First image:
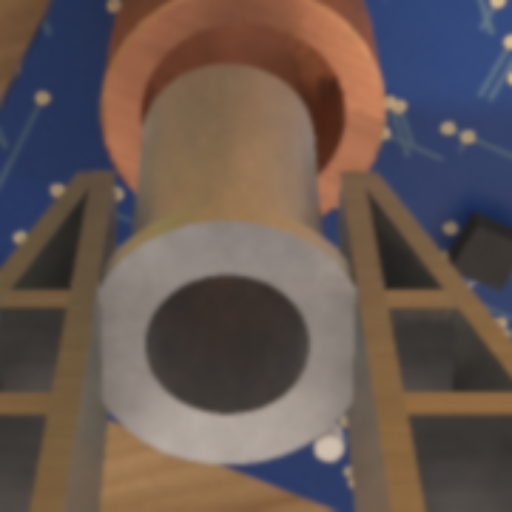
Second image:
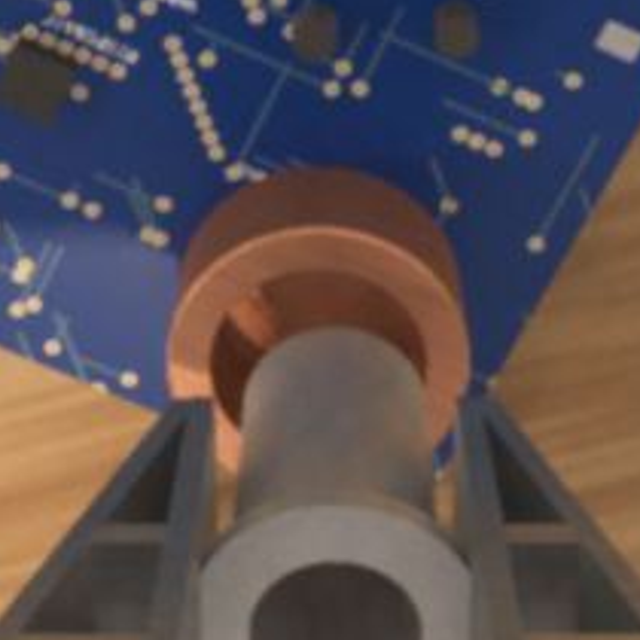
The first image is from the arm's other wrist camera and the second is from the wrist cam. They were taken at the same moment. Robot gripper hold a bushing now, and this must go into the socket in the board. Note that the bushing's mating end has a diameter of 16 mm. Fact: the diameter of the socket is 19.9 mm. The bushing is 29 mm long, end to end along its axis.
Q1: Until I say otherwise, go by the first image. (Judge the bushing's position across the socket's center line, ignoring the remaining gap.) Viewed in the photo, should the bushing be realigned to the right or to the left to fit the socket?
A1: Right
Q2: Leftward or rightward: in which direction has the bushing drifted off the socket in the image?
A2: Leftward
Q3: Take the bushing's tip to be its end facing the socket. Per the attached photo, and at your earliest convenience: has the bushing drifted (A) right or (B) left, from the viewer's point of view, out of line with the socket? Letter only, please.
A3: B
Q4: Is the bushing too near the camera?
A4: Yes
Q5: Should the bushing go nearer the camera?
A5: No
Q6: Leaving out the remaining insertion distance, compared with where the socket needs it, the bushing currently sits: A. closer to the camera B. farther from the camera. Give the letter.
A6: A
